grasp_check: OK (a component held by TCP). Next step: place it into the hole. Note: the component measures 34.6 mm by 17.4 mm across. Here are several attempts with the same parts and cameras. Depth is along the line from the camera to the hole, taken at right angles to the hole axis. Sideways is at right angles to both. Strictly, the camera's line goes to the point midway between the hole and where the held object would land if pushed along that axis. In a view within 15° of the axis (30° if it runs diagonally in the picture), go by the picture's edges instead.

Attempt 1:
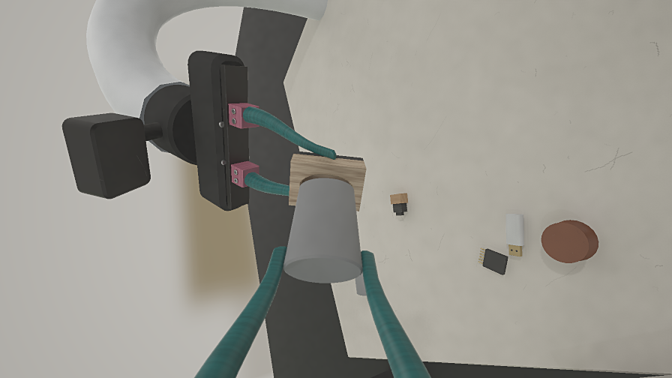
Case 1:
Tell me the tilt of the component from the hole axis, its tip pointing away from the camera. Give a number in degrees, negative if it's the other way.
-7
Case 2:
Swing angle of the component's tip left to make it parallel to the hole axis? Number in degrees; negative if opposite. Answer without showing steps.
1
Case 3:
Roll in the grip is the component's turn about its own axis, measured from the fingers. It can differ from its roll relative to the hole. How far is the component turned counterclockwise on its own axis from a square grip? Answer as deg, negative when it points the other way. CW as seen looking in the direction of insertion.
0

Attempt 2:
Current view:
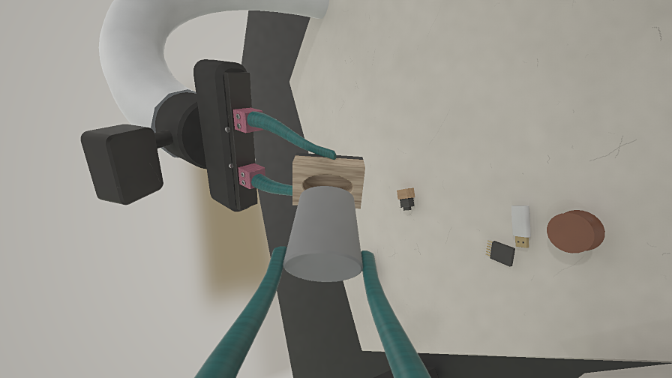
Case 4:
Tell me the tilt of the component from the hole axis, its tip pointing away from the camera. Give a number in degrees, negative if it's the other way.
0
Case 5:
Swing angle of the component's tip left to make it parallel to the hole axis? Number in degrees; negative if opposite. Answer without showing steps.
0
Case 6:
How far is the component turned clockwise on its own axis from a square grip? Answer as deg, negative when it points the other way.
0

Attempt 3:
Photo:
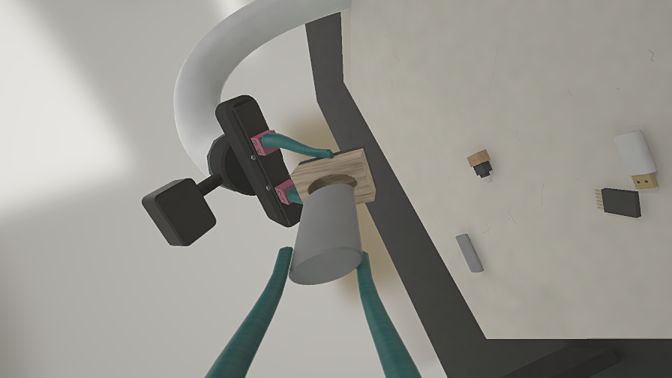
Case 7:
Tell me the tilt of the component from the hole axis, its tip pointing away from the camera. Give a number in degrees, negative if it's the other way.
8
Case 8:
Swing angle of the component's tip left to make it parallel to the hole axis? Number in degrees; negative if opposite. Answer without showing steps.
-9
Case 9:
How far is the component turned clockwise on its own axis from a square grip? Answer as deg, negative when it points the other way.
-27

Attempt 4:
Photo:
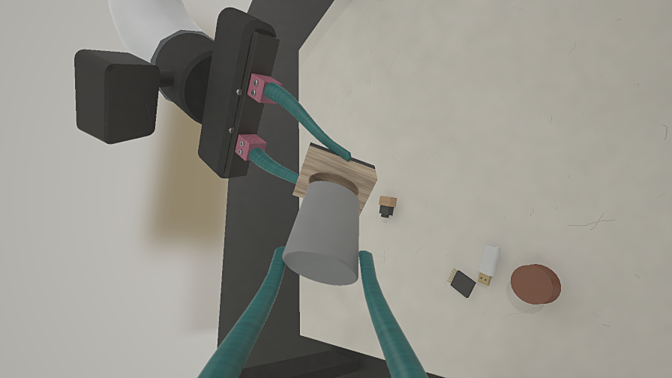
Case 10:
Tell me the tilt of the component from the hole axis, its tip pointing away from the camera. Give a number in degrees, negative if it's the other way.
1
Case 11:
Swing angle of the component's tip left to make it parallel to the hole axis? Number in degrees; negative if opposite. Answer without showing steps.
3
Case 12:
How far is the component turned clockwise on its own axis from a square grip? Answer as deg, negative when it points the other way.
16

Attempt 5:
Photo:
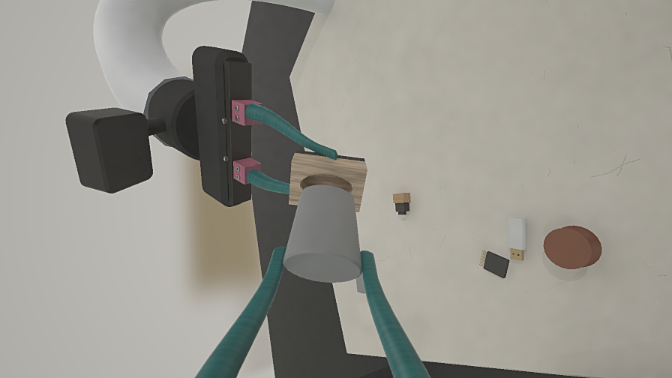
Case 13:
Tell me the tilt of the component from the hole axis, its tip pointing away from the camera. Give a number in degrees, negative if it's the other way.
0
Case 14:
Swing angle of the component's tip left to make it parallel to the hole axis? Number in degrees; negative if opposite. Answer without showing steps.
0
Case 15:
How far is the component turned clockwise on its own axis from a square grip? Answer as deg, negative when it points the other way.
6

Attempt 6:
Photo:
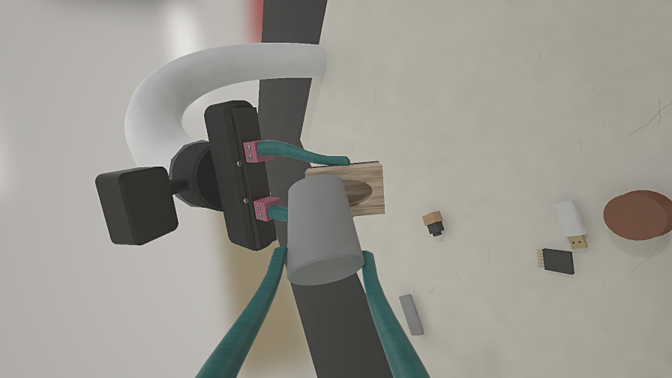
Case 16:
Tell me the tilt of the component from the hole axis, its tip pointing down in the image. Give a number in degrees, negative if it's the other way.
-20
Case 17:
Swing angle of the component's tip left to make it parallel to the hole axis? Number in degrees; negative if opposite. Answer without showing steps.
-8
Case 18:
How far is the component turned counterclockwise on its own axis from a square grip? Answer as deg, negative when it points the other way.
15

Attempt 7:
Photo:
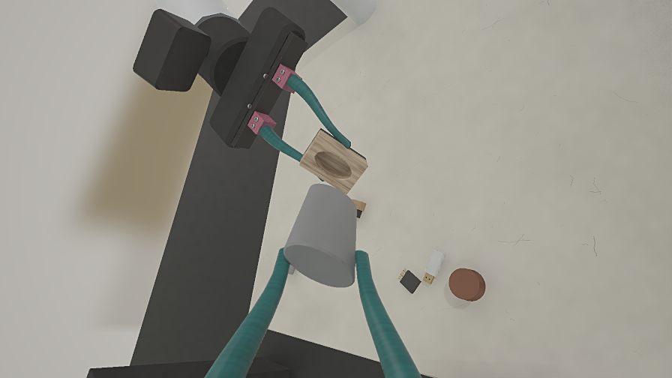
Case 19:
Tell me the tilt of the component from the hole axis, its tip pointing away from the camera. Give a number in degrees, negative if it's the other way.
2
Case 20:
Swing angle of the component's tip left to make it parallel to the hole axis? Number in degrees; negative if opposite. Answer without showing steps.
5
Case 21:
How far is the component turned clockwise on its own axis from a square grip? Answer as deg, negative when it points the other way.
28
